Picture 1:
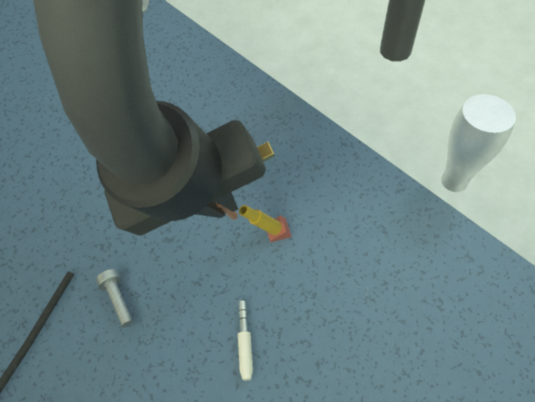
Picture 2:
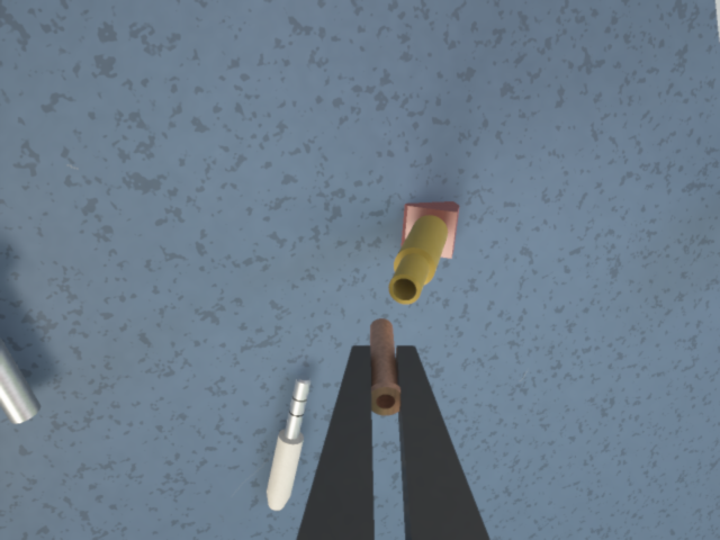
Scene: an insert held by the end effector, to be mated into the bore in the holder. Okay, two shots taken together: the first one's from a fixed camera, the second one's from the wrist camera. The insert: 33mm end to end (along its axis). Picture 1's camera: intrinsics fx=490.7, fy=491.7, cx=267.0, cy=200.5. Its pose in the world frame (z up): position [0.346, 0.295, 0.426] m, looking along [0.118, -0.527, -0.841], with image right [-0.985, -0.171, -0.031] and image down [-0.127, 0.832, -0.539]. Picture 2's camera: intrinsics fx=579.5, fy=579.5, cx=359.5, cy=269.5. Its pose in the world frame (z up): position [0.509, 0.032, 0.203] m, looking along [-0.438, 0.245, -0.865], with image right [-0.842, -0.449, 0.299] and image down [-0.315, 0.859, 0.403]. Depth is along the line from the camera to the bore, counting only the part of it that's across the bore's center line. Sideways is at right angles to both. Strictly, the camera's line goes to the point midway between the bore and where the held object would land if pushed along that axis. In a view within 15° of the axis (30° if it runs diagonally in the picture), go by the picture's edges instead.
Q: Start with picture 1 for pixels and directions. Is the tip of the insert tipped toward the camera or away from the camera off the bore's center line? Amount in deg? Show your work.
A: Tip at [234, 216]
10 mm back along its center line: [230, 211]
If it were straight, that would be at [227, 212]
The difference has a component of 1.9 px toward the camera
At about 0.87 px/mm, that's 1.9 / 0.87 = 2.2 mm
Its tail end leans asin(2.2 / 10) = 13° that way, so its tip points away from the camera
Answer: 13° away

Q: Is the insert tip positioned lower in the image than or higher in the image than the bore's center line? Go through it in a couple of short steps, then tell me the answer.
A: Tip at [234, 216], bore at [243, 210]
Gap along the axis ≈ 11.5 mm
Pushed straight in, it lands at [241, 220]
Its miss has a component of 9.5 px down in the image
Scale that way ≈ 1.13 px/mm
Offset = 9.5 / 1.13 = 8.4 mm
Answer: lower

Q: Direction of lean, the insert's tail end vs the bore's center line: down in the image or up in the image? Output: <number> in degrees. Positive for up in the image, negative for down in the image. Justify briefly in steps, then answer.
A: Tip at [234, 216]
10 mm back along its center line: [230, 211]
If it were straight, that would be at [227, 212]
The difference has a component of 1.9 px up in the image
At about 1.18 px/mm, that's 1.9 / 1.18 = 1.6 mm
Its tail end leans asin(1.6 / 10) = 9° that way, so its tip points down in the image
Answer: 9

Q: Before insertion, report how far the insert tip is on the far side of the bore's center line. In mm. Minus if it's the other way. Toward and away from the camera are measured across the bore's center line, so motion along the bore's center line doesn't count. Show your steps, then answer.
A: Picture 1: tip at [234, 216], bore at [243, 210]
Picture 2: tip at [381, 328], bore at [404, 289]
Let g be the gap along the axis, d the offset away from picture 1's camera, and s the offset downward in picture 1
s ≈ 8.4 mm
In picture 1 it looks 4.5 mm out along the axis: 0.66 g + 0.75 d - 0.01 s = 4.5
In picture 2 it looks 13.3 mm out along the axis: 0.45 g - 0.52 d + 0.73 s = 13.3
Solving: g = 11.4 mm, d = -3.9 mm
Answer: -3.9
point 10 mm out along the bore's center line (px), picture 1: [236, 206]
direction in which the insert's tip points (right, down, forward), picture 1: [0.30, 0.39, 0.87]
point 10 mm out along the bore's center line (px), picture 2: [398, 303]
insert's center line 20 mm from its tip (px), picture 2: [383, 369]
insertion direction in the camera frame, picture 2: [0.25, -0.38, 0.89]
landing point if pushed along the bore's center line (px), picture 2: [389, 310]
